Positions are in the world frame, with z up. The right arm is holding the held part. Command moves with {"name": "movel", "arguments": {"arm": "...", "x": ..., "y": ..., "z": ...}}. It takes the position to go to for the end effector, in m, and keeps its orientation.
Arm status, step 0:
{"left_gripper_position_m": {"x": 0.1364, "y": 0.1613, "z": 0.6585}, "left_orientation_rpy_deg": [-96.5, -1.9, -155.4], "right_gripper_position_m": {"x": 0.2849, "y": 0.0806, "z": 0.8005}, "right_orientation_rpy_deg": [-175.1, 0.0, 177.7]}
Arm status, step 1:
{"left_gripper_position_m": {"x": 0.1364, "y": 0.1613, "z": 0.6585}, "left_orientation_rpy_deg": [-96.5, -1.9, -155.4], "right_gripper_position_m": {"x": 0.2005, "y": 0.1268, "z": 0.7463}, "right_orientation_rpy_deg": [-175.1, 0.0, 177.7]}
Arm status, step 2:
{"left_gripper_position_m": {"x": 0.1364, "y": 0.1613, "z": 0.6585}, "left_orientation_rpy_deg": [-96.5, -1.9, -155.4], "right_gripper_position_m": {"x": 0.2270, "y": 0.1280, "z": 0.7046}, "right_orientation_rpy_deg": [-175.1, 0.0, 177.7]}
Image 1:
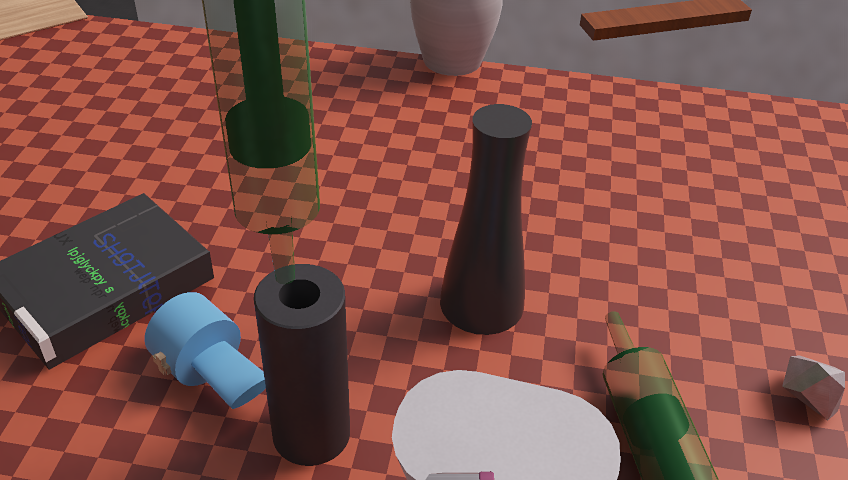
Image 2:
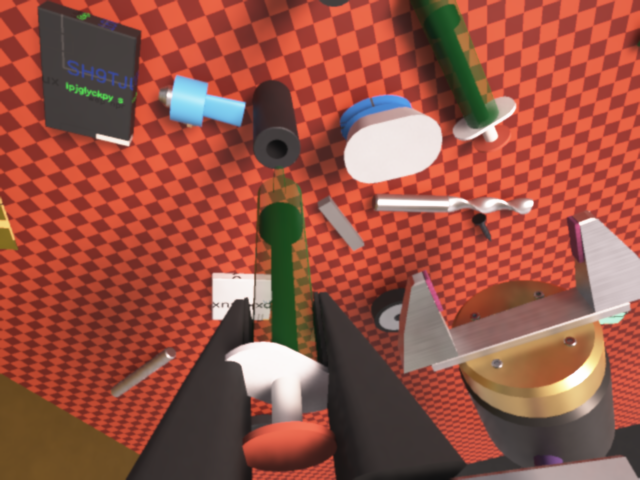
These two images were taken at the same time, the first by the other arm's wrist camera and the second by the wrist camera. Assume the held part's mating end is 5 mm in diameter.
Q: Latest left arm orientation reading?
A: [-96.5, -1.9, -155.4]

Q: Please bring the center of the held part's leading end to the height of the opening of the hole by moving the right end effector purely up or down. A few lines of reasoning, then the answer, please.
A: Now at {"x": 0.2270, "y": 0.1280, "z": 0.7046}
Move by {"x": 0.0000, "y": 0.0000, "z": -0.0088}
x: 0.2270 + 0.0000 = 0.2270
y: 0.1280 + 0.0000 = 0.1280
z: 0.7046 - 0.0088 = 0.6958
Answer: {"name": "movel", "arguments": {"arm": "right", "x": 0.2270, "y": 0.1280, "z": 0.6958}}

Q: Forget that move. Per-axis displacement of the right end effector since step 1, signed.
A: {"x": 0.0265, "y": 0.0012, "z": -0.0417}
